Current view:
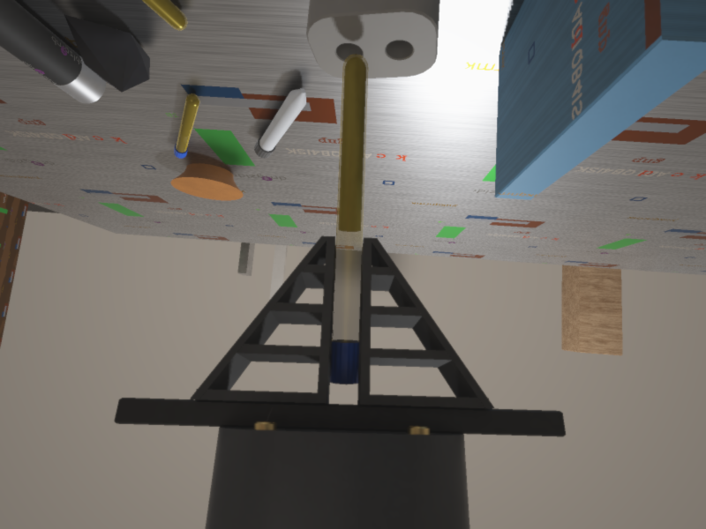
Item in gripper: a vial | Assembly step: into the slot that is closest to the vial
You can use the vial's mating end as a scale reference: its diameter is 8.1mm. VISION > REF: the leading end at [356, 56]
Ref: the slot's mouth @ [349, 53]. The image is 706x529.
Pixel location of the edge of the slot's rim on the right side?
[362, 54]
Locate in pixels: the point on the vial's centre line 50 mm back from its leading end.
[350, 211]
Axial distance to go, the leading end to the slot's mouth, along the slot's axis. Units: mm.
3.4 mm
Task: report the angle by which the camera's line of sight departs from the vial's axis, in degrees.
56.8°
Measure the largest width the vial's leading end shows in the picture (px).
12 px
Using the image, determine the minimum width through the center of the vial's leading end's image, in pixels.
7 px
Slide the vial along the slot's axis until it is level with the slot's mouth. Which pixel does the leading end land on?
[356, 46]
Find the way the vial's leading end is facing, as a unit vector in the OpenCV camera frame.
[0.03, -1.00, 0.09]
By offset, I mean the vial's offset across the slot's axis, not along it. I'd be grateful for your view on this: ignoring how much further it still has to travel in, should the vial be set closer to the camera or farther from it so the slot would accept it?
farther
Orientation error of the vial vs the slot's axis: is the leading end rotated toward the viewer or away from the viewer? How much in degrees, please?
Toward, 2.7°
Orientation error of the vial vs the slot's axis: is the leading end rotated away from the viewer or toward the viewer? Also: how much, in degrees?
Toward, 2.7°
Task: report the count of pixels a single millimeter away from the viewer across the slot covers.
2.1
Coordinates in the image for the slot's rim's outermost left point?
[335, 51]
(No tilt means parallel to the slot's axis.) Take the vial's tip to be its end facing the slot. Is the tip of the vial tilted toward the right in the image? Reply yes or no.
no
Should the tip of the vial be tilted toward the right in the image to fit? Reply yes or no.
yes
